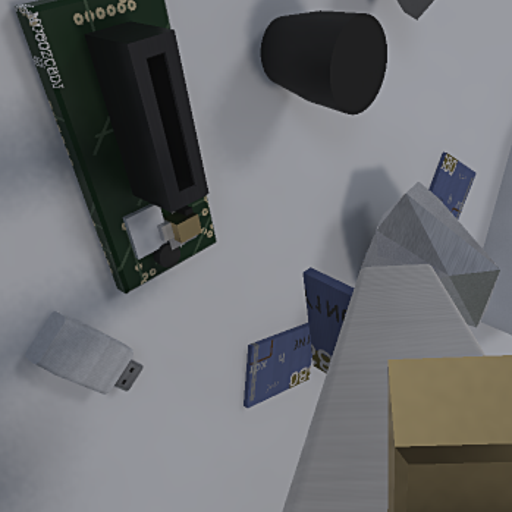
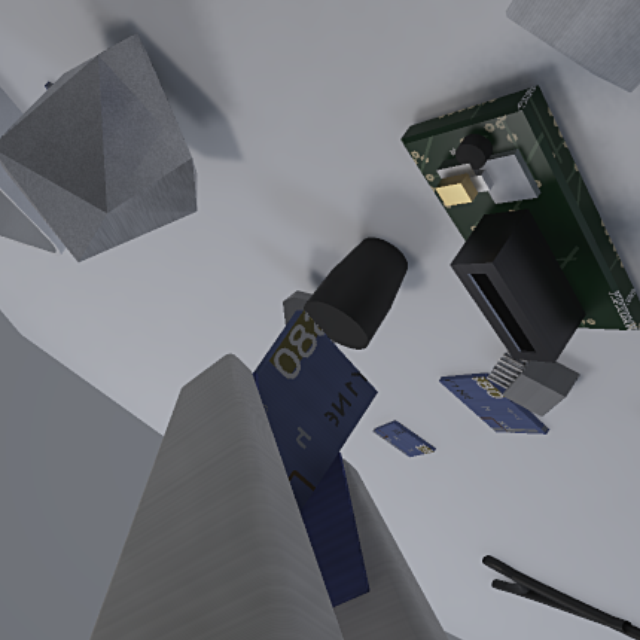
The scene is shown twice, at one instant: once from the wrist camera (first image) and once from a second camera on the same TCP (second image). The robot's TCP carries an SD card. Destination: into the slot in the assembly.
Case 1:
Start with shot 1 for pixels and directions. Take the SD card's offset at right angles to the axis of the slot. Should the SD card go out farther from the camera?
No
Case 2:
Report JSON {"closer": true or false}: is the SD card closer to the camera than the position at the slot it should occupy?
{"closer": false}
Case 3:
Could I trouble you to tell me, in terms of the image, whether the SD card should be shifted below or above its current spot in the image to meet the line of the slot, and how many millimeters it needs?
Above, 23.9 mm
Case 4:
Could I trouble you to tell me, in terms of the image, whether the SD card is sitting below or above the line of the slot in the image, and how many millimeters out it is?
Below, 23.9 mm
